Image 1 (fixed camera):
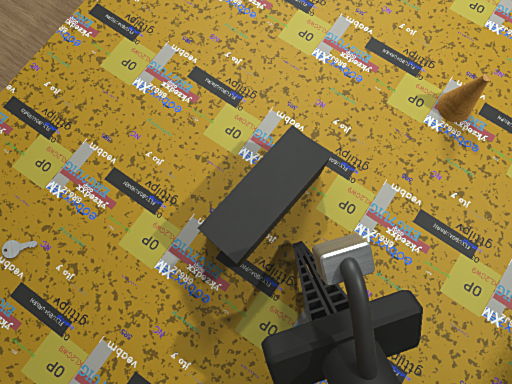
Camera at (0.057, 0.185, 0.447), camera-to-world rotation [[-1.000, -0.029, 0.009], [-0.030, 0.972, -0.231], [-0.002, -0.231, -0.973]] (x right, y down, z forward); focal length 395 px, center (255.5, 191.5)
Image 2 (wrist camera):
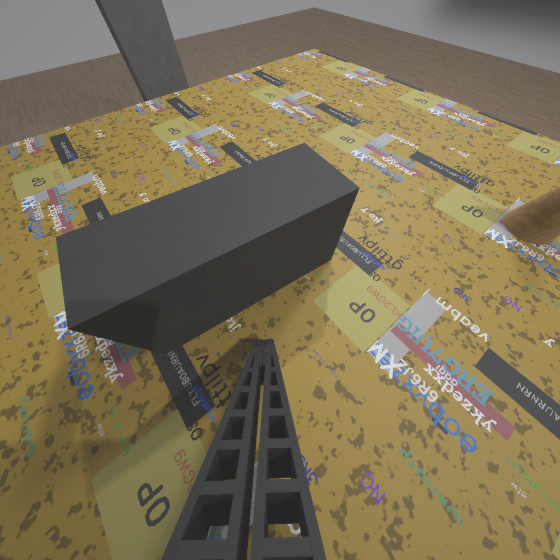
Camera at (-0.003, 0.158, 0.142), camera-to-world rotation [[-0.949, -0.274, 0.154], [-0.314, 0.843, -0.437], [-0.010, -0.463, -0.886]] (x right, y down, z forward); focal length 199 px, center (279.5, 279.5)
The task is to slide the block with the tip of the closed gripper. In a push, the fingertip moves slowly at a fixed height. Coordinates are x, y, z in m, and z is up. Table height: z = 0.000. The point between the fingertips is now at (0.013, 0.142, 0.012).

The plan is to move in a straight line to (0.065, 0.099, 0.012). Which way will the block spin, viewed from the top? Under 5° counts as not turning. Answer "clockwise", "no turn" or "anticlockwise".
clockwise

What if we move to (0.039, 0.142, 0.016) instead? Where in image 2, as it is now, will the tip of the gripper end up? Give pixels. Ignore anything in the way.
(225, 333)

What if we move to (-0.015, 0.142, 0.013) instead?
(309, 362)
